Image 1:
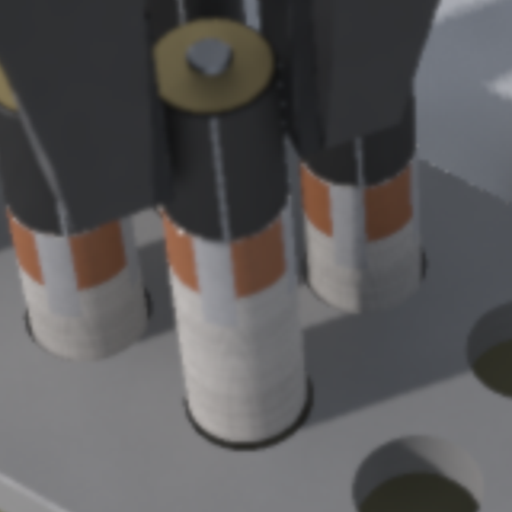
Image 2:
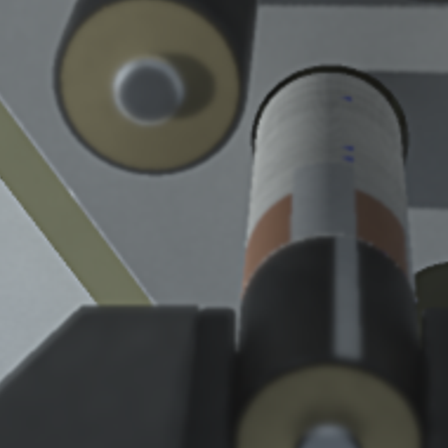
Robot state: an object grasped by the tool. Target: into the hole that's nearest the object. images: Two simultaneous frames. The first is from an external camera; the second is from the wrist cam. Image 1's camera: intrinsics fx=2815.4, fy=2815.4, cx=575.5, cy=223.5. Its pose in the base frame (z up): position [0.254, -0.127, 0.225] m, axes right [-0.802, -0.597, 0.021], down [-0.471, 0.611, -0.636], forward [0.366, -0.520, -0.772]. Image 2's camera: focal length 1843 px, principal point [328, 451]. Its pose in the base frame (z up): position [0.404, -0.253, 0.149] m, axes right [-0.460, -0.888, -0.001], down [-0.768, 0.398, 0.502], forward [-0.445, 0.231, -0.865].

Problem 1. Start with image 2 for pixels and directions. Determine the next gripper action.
It's lined up and straight, so slide it straight in.
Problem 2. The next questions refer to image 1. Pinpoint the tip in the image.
[247, 396]
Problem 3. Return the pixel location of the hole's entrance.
[249, 398]
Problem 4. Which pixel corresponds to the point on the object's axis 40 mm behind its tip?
[214, 99]
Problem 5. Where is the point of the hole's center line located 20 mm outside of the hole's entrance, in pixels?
[233, 258]
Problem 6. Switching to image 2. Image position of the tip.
[328, 140]
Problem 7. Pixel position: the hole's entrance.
[330, 141]
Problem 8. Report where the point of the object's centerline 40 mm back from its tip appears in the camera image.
[328, 409]
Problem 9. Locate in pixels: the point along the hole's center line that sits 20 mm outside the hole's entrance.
[330, 252]
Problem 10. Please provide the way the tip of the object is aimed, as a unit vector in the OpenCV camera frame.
[0.00, -0.51, 0.86]
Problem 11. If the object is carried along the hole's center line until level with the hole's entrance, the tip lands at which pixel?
[328, 139]
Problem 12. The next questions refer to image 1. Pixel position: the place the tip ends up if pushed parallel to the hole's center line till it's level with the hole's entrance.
[247, 397]
